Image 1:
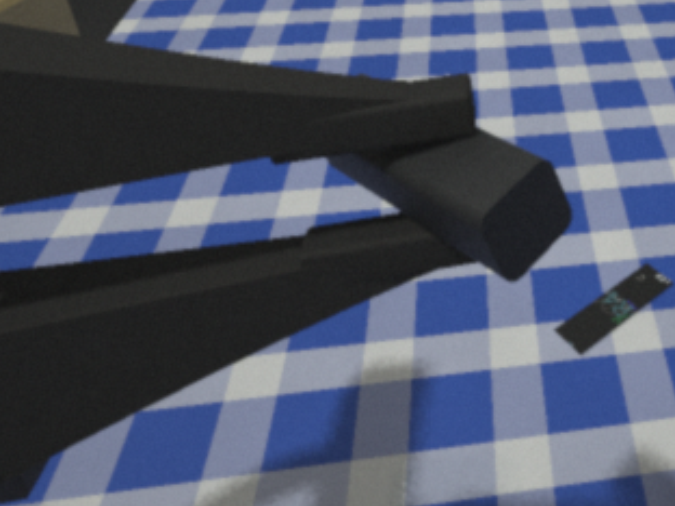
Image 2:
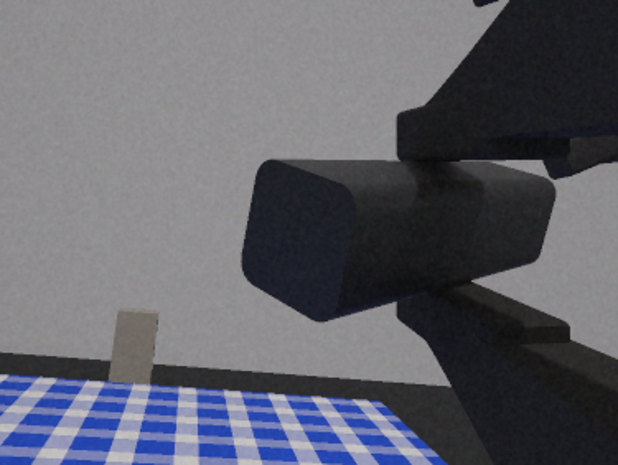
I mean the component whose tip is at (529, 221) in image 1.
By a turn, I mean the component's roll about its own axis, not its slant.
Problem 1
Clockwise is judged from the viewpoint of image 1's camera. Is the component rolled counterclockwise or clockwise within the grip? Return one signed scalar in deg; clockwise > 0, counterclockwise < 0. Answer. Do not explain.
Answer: -15
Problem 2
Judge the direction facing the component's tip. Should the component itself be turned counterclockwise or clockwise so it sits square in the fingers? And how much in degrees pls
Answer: 15 degrees clockwise
